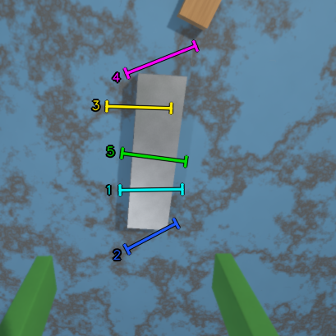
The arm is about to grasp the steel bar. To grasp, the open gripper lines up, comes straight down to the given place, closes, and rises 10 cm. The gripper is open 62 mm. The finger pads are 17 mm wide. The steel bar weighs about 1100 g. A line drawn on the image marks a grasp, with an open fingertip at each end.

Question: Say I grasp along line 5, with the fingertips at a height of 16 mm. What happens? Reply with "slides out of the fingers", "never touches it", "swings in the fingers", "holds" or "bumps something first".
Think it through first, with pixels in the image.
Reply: Open fingertips: (122, 153) and (185, 161)
Way in: clear.
The fingers overlap it by 7 mm from their tips.
Width at the pads: 42 mm
Once gripped, the pads press on it head-on.
Weight: about 1100 g
Center of mass: (153, 156), 0 mm horizontally from the middle of where it's gripped
The pads can hold that.
Answer: holds
